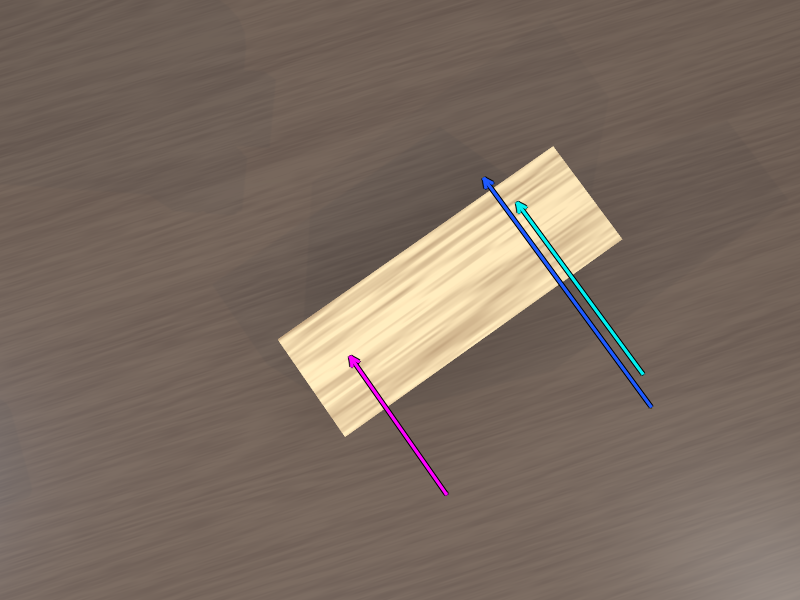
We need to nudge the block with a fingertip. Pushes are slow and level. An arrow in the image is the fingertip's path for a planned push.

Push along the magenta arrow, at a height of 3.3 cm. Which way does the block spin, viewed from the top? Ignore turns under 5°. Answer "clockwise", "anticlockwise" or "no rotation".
clockwise
